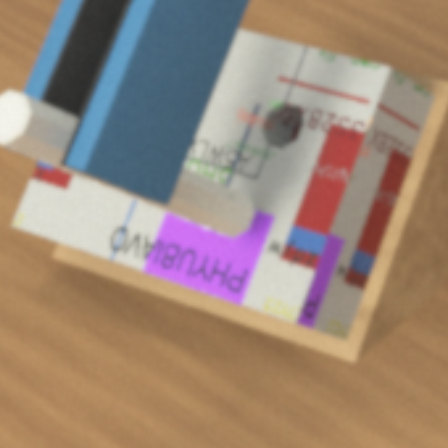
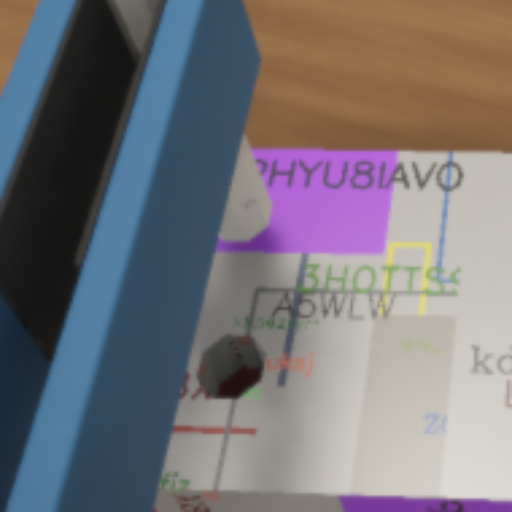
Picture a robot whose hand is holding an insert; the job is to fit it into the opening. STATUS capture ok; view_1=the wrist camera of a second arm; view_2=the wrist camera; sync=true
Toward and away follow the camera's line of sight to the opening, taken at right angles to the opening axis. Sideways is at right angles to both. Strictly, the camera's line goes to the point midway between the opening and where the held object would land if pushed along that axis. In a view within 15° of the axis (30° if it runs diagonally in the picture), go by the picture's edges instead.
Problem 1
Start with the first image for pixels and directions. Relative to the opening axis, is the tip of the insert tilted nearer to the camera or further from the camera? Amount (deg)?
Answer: 1.1° further

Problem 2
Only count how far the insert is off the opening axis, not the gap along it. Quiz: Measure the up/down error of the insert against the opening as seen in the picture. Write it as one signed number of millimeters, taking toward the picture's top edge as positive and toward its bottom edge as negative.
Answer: -17 mm

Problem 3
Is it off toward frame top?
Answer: No
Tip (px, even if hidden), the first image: [235, 215]
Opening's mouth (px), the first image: [282, 125]
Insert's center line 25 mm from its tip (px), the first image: [147, 177]
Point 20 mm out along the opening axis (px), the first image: [216, 90]
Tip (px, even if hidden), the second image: [242, 217]
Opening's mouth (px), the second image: [231, 366]
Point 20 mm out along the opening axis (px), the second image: [192, 283]
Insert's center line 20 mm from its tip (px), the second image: [203, 124]
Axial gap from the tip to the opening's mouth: 5 mm
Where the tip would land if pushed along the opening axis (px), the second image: [250, 236]
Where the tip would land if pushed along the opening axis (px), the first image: [251, 222]
